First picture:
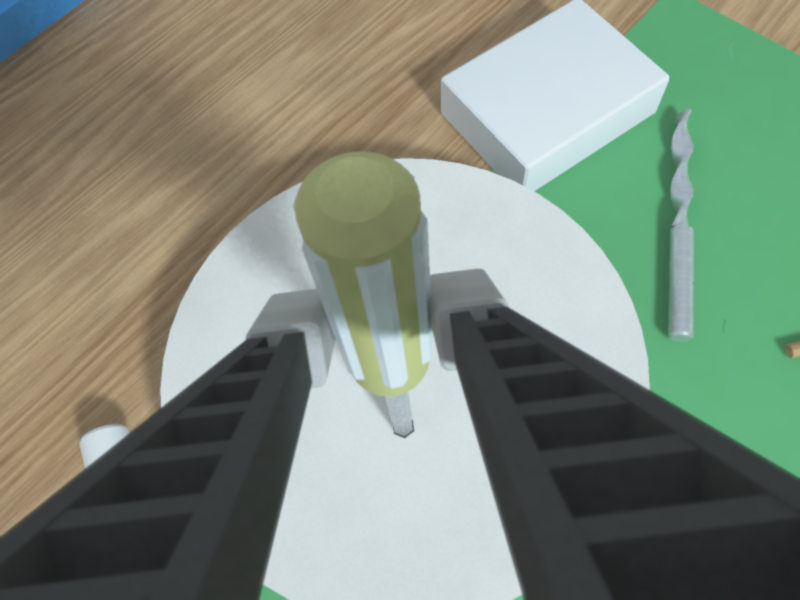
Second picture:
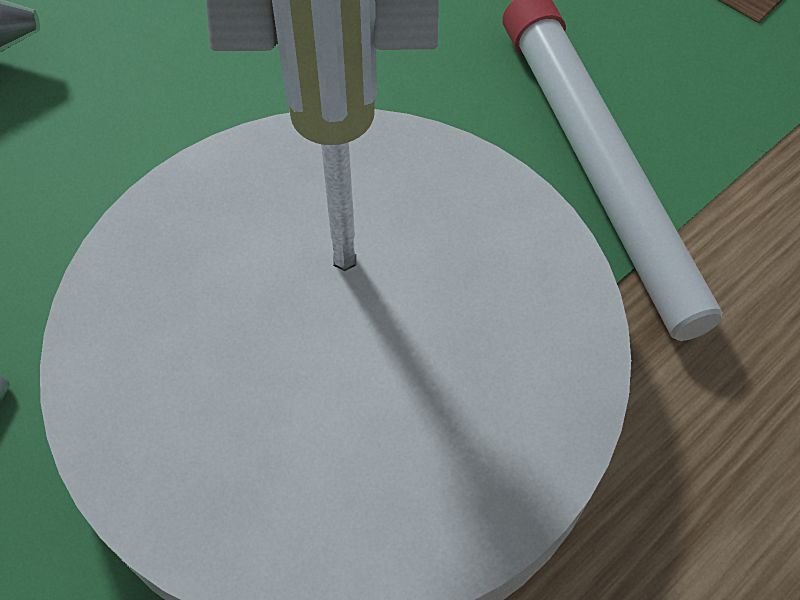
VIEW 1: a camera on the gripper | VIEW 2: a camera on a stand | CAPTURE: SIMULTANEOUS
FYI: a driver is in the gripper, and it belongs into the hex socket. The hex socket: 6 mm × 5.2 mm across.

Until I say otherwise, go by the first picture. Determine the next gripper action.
It's lined up and straight, so guide it straight in.
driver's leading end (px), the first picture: [403, 426]
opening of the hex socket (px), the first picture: [403, 426]
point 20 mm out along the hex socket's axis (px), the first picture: [398, 403]
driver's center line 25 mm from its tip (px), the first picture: [397, 396]
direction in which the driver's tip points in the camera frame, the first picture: [0.05, 0.42, 0.90]
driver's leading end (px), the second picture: [344, 259]
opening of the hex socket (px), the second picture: [344, 260]
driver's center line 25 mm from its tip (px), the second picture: [339, 193]
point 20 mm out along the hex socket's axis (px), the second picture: [340, 207]
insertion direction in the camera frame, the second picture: [-0.01, 0.50, 0.87]
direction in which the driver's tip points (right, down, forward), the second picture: [-0.01, 0.50, 0.87]
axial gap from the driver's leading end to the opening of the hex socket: 0 mm
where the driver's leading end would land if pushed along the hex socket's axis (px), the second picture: [344, 260]
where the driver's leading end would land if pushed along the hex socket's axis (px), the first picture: [403, 426]
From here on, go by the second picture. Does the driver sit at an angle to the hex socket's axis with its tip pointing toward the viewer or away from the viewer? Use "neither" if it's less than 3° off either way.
neither
